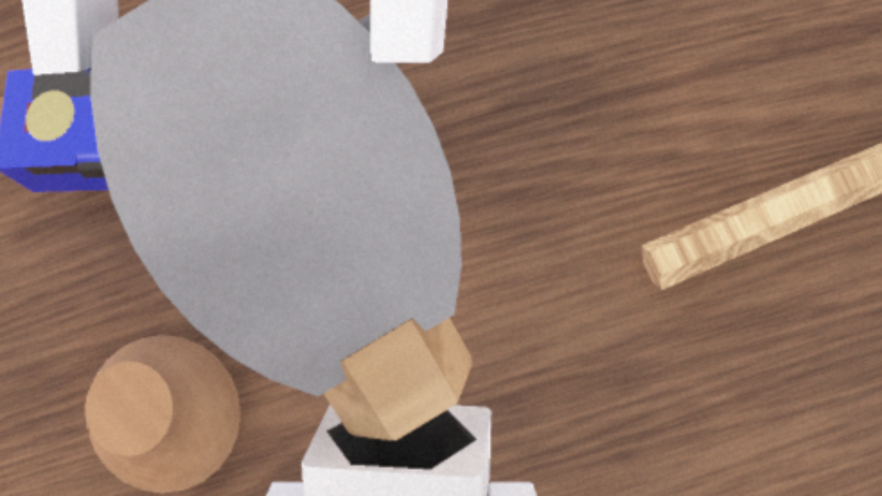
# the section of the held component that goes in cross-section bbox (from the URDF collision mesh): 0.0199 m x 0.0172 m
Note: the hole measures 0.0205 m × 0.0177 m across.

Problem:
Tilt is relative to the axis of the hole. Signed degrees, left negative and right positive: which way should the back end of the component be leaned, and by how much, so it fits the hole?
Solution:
+27.8°

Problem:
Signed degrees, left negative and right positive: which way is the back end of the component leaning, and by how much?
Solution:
-27.8°

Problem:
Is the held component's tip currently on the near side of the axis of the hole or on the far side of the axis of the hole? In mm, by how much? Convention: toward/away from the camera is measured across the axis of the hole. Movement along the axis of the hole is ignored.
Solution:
1 mm to the far side

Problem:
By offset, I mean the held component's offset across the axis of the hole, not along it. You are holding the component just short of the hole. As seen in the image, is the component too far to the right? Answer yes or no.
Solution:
Yes

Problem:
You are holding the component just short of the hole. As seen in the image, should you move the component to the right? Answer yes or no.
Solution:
No

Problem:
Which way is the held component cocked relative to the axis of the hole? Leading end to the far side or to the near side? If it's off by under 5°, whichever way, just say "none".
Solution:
none

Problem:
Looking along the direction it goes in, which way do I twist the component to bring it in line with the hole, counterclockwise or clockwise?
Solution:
Twist it 21.0° clockwise.
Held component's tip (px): x=413, y=400
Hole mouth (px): x=400, y=435
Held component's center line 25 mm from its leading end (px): x=322, y=248
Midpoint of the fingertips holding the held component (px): x=235, y=58
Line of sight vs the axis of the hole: 62.7°
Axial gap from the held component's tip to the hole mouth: 5 mm
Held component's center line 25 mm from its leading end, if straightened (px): x=412, y=224
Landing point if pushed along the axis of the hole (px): x=413, y=432
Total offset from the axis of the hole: 2 mm
